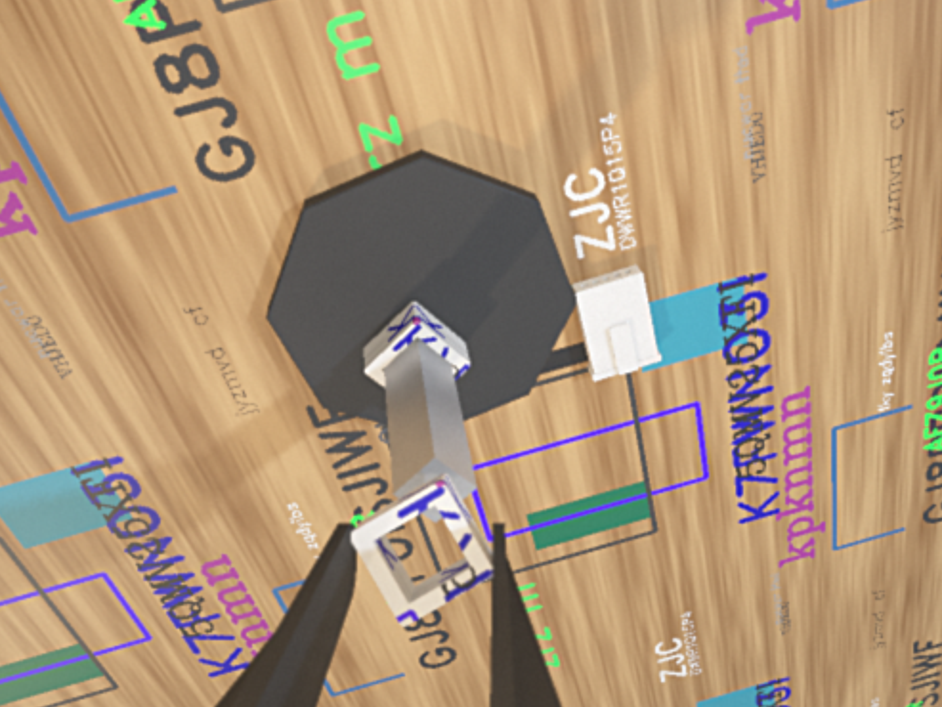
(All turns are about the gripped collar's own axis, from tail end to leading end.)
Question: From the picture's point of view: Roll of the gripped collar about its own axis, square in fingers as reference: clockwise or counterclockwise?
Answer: Counterclockwise
